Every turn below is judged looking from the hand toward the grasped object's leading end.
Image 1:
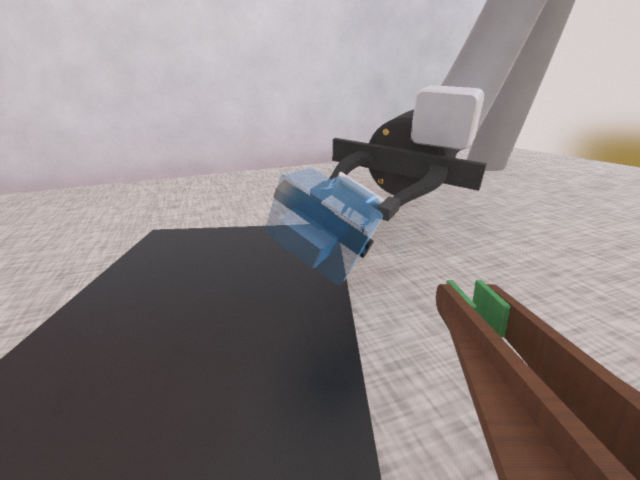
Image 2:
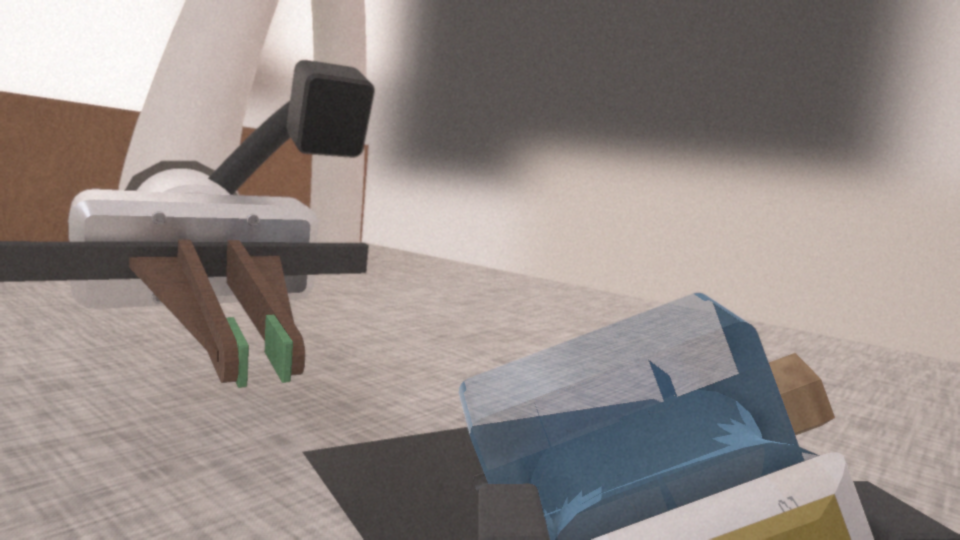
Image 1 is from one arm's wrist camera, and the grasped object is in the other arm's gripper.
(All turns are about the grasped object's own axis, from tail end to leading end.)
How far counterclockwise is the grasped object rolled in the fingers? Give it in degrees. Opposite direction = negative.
20
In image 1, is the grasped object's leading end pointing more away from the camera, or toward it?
Toward
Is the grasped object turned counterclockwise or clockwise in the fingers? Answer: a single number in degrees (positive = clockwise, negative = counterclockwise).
-20
